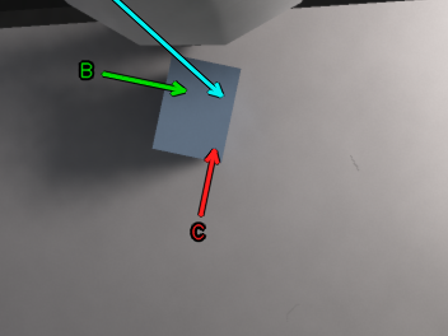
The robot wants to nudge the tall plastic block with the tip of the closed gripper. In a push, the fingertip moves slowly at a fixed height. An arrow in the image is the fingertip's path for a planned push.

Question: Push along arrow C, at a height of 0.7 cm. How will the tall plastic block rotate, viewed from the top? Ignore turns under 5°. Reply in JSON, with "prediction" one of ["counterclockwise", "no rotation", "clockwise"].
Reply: {"prediction": "counterclockwise"}
